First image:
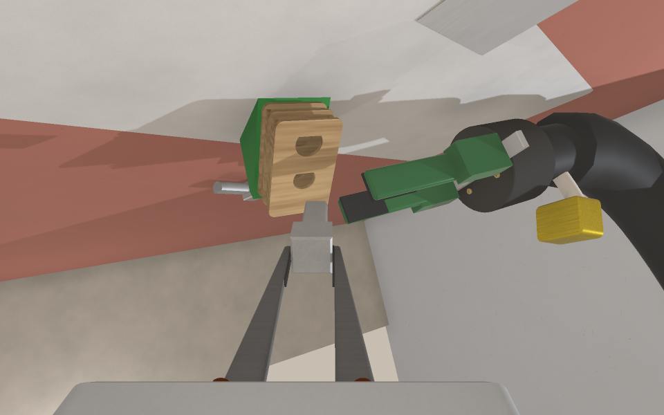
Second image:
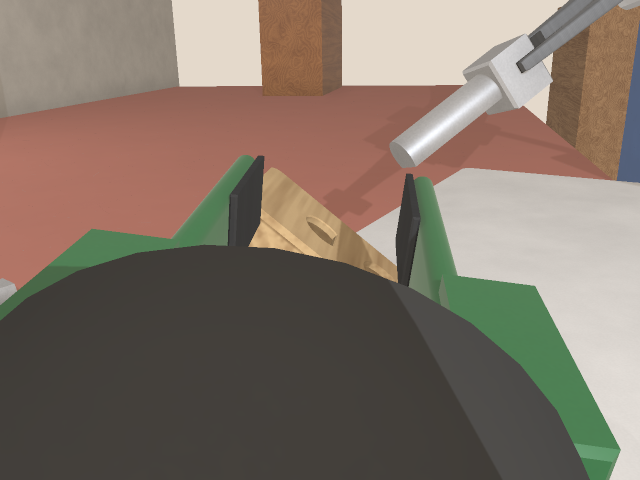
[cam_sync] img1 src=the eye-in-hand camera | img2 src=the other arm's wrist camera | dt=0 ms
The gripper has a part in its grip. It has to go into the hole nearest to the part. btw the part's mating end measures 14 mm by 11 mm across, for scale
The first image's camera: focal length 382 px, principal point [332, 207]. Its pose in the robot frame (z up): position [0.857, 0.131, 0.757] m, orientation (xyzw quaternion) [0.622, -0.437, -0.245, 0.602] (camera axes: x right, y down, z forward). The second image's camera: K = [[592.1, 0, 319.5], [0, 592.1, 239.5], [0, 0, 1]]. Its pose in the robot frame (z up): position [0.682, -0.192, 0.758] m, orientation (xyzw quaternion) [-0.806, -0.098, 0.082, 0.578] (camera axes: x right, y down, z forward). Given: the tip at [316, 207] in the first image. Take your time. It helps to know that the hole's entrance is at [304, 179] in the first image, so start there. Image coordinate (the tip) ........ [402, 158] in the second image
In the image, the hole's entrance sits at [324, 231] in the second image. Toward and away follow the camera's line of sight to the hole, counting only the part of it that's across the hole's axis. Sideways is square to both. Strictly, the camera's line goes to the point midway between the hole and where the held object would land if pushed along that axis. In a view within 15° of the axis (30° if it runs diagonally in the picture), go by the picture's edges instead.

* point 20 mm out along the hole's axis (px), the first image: [315, 196]
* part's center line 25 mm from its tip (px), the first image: [314, 224]
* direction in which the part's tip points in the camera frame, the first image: [0.00, -0.39, 0.92]
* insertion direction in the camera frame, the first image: [-0.42, -0.59, 0.69]
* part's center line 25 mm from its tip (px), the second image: [455, 116]
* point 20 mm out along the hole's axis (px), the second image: [360, 189]
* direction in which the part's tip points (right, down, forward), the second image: [-0.77, 0.62, -0.16]
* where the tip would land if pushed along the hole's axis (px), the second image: [336, 233]
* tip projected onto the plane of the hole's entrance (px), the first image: [295, 175]
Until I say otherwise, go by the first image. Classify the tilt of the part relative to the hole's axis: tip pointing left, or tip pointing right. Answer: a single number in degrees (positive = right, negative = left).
14
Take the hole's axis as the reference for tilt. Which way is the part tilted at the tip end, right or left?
Right
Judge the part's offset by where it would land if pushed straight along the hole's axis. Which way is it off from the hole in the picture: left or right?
Left
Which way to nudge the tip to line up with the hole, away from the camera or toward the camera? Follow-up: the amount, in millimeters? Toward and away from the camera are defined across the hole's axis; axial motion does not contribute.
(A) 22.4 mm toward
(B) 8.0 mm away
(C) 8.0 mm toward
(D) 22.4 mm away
B
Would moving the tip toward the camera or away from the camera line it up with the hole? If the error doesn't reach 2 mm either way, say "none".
away
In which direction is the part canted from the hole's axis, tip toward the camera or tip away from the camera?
away
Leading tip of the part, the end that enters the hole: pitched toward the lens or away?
Away
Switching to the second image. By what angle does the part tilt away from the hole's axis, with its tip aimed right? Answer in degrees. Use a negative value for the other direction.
-10
